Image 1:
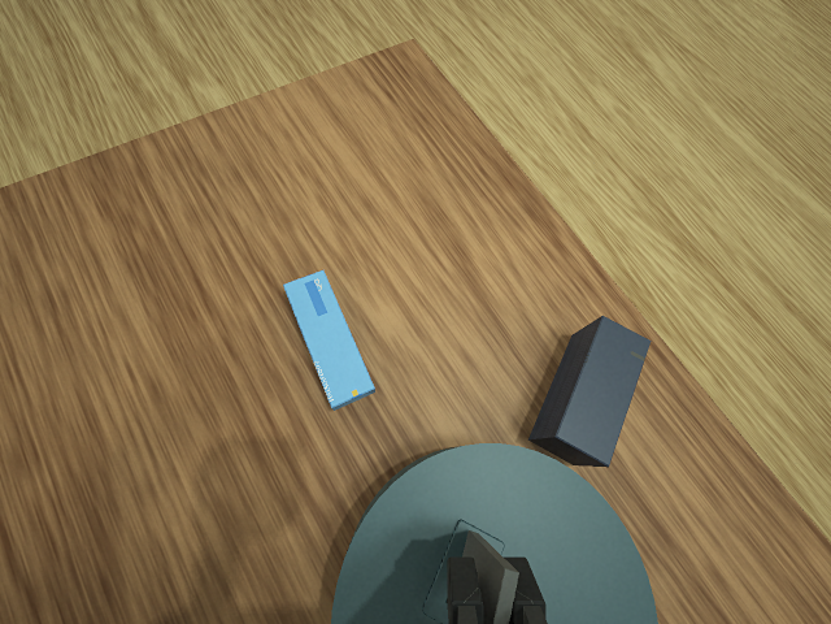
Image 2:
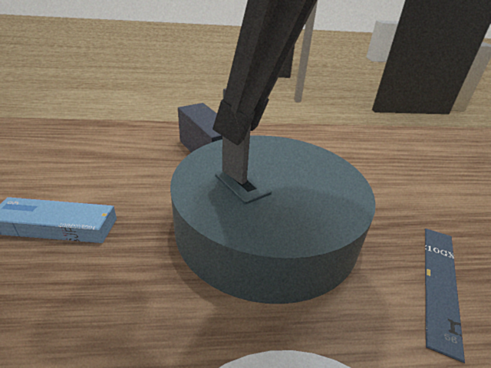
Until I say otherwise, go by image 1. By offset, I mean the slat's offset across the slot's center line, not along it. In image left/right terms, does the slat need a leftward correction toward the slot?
Yes
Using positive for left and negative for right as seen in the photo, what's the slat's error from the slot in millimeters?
-1.0 mm
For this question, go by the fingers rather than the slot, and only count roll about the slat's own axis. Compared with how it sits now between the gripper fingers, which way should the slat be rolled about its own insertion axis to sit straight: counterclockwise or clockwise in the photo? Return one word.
counterclockwise
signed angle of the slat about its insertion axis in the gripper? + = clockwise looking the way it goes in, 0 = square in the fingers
+17°
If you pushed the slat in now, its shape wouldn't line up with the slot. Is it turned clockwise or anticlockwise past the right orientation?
It's turned anticlockwise past it.
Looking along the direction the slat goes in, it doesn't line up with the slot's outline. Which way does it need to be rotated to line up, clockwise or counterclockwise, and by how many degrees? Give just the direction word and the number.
clockwise 9
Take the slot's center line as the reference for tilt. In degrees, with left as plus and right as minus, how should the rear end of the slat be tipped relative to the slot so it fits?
-2°
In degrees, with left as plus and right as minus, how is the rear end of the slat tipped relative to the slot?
+2°
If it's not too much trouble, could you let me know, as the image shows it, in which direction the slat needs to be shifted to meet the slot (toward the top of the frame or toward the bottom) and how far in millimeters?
Toward the bottom of the frame, 6.3 mm
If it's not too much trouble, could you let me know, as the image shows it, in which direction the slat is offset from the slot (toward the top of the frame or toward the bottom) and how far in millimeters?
Toward the top of the frame, 6.3 mm
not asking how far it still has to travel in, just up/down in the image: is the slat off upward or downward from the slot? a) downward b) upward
b
